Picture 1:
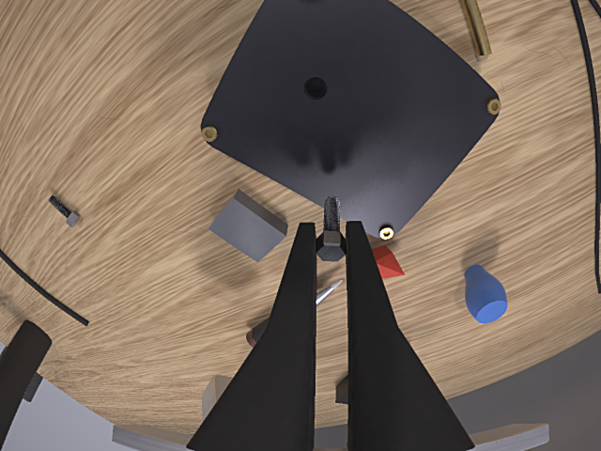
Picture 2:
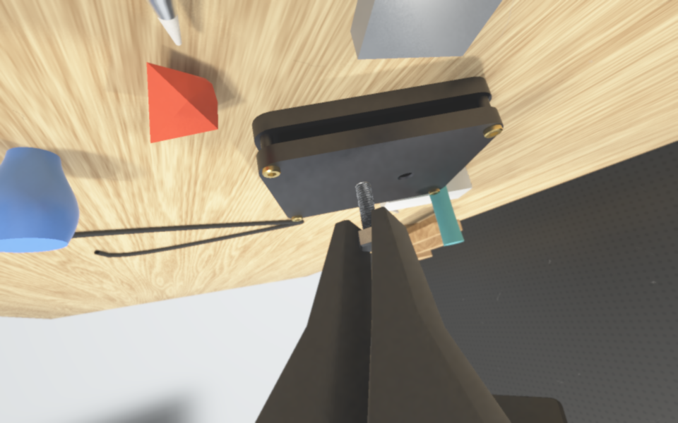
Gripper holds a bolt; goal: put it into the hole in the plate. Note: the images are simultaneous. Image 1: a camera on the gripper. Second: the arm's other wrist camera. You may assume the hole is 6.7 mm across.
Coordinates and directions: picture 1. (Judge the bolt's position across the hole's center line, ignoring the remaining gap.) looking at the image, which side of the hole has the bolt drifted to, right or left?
right

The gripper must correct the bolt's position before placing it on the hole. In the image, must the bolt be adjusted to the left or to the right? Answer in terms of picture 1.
To the left

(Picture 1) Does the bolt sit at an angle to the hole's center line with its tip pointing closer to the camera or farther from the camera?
closer

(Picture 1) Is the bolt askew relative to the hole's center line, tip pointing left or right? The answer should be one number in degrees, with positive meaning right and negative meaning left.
2

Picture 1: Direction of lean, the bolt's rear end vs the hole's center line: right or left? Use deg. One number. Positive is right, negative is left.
-2

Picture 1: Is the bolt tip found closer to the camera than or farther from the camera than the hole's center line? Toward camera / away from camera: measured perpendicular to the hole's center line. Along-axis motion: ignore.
farther

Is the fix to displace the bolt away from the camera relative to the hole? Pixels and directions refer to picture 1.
No

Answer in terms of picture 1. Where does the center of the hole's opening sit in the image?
(315, 88)

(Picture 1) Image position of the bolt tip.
(332, 201)

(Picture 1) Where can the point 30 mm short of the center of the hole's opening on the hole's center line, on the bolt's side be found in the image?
(313, 106)

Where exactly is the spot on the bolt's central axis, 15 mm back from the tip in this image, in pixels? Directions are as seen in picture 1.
(331, 230)

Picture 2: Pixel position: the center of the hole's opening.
(405, 176)

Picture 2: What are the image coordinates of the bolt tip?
(362, 185)

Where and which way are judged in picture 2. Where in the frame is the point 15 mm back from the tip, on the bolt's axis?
(369, 220)

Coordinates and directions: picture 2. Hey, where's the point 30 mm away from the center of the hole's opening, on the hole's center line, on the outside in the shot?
(421, 233)

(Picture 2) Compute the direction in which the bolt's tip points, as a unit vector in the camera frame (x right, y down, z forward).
[-0.11, -0.89, 0.43]

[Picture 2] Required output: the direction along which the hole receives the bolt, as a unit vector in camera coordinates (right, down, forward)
[-0.20, -0.95, 0.26]

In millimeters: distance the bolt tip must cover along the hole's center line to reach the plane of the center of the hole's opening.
11.2 mm

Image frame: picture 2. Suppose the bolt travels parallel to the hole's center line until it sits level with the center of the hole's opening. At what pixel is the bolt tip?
(356, 159)

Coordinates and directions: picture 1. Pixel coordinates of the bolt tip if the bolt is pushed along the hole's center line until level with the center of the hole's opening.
(331, 187)
